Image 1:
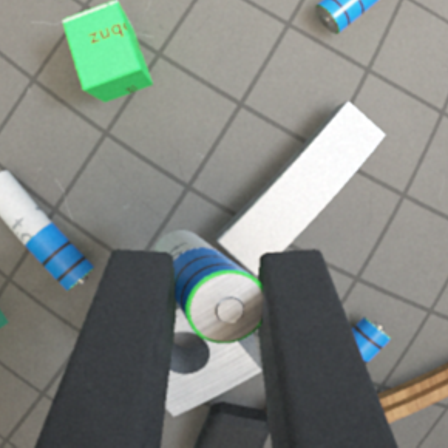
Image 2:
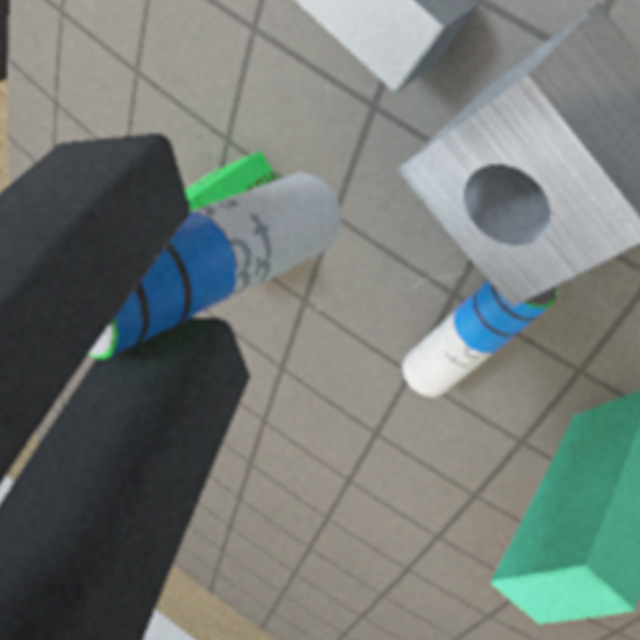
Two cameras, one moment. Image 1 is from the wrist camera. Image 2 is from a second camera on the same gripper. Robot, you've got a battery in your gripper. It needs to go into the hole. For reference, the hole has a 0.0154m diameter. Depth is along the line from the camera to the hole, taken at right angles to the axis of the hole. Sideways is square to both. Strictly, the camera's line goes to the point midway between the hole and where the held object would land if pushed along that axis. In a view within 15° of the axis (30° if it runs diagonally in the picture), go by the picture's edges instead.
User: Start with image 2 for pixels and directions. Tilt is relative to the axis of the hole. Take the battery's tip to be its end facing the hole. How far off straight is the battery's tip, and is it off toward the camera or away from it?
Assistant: 9°, away from the camera
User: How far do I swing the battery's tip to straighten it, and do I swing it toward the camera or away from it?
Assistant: 9°, toward the camera
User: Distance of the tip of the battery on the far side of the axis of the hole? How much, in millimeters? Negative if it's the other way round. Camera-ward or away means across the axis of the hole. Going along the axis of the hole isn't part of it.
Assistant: 25
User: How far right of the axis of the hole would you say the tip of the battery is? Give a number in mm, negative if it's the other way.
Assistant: -23
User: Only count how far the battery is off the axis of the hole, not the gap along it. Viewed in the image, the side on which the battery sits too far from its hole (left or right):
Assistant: Left
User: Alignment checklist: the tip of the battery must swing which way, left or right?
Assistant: left
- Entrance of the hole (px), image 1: [184, 353]
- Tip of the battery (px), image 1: [180, 254]
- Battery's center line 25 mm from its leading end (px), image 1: [198, 276]
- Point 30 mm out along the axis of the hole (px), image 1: [175, 398]
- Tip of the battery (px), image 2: [309, 212]
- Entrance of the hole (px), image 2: [506, 205]
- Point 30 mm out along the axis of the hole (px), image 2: [420, 314]
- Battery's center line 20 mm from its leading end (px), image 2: [232, 245]
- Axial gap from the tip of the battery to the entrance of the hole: 8 mm
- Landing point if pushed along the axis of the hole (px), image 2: [335, 190]
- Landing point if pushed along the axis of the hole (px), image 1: [182, 249]
